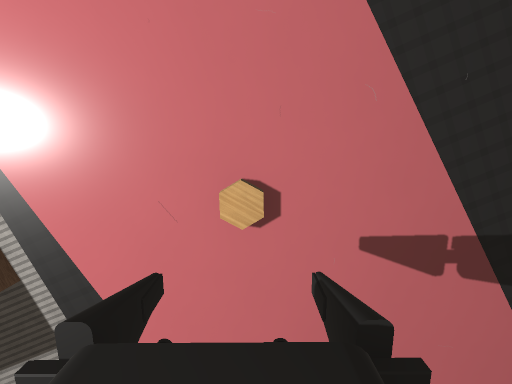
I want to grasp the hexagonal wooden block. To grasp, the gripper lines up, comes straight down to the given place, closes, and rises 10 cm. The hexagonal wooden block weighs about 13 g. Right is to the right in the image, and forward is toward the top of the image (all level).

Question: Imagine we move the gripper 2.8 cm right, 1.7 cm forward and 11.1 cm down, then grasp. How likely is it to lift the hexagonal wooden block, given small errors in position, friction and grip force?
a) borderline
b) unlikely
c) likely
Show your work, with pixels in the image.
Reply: Open fingertips: [232, 205] and [315, 205]
Their height above the table: 1.0 cm
Way in: a finger hits the hexagonal wooden block at [231, 212].
Answer: b
